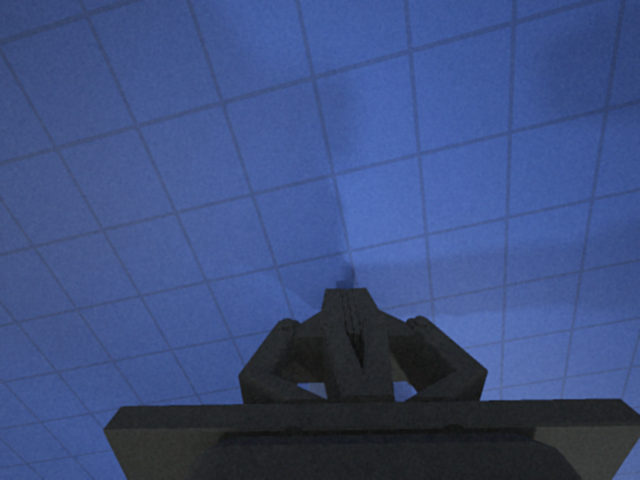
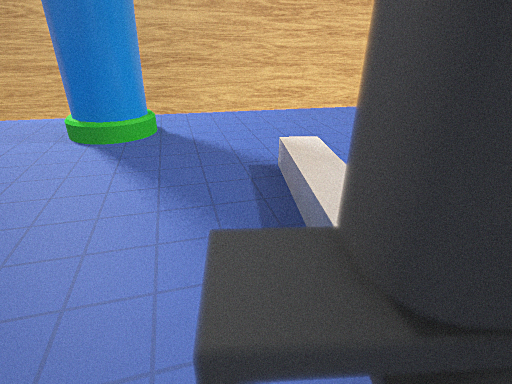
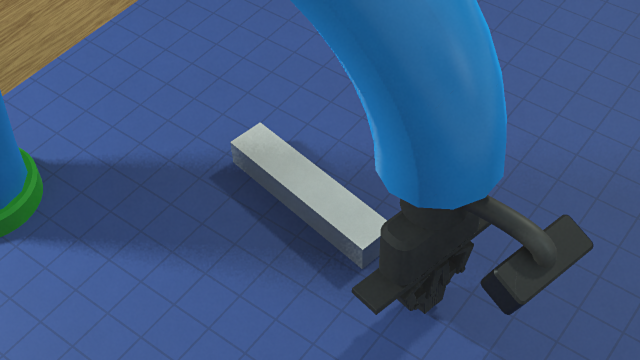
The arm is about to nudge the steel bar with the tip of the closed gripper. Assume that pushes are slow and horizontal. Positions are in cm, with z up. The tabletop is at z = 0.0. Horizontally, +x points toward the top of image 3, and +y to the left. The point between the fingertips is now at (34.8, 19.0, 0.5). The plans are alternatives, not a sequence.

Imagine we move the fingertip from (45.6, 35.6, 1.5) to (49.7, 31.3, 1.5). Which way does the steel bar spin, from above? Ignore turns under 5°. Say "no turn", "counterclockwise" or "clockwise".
clockwise

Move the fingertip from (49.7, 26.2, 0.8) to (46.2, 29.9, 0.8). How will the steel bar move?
It slides, and turns counterclockwise by about 30° (seen from above).

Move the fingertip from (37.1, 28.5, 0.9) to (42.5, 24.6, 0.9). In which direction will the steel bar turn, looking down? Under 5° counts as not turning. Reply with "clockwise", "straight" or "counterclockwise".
counterclockwise

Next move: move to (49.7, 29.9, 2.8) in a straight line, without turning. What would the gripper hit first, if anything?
The steel bar

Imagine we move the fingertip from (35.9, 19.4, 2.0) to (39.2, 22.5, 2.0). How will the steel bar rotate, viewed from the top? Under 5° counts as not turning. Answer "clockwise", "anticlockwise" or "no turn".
no turn

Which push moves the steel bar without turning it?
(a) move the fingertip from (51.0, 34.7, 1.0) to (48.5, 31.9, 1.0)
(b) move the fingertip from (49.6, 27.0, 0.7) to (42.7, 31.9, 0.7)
(a)

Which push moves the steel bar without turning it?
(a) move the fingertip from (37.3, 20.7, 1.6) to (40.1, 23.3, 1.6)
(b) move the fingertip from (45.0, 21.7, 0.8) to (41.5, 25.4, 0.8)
(a)

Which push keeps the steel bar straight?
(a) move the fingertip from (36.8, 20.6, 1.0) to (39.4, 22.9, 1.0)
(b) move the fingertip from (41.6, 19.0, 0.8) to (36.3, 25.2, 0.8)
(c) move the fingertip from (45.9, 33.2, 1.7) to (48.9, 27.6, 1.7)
(a)

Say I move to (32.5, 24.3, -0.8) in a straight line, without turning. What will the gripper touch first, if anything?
The table
